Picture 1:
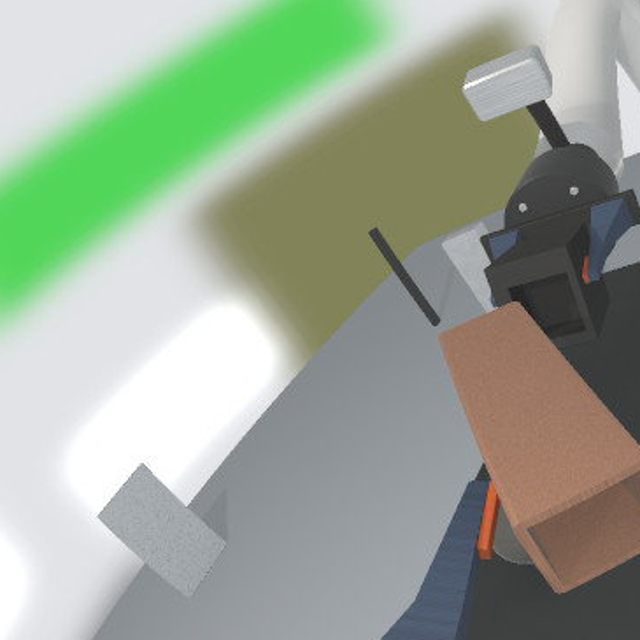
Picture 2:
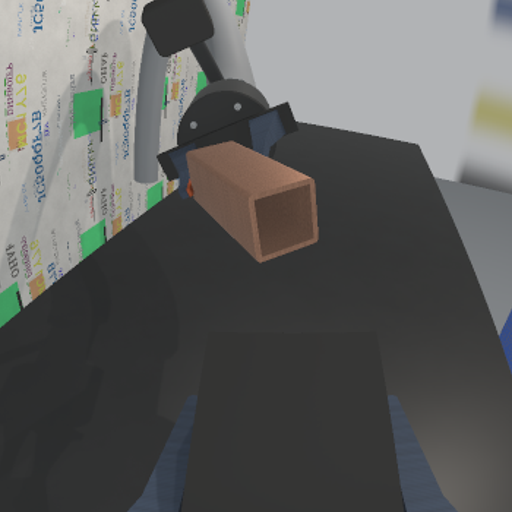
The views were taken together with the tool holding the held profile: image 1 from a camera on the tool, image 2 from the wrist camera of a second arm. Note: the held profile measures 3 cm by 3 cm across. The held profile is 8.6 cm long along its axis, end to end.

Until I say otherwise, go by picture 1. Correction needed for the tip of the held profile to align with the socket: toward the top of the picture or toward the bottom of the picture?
Down

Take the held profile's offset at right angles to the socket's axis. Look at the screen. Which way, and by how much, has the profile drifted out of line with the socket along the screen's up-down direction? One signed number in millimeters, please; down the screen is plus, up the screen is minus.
-10 mm

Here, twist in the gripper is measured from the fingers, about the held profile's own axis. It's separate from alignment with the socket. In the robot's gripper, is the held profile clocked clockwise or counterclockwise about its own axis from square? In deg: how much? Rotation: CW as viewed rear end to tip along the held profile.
Counterclockwise, 16.8°

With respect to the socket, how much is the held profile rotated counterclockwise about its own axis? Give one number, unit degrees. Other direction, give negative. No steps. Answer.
-1.9

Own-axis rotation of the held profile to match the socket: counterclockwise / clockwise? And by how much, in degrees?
Counterclockwise, 1.9°
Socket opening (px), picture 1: x=546, y=309
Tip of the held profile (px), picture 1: x=493, y=353
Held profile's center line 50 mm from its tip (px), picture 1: x=541, y=438
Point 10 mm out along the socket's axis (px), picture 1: x=542, y=317
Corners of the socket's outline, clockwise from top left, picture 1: x=507, y=288, x=566, y=271, x=586, y=330, x=529, y=344
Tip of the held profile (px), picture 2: x=285, y=220
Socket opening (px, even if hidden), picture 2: x=284, y=384
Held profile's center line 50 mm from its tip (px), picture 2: x=237, y=187
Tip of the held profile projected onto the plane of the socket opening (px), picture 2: x=282, y=366
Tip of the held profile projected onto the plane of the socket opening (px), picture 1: x=540, y=289

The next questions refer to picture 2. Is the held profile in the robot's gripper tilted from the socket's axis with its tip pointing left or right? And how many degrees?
Right, 29.8°

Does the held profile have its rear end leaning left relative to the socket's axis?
Yes
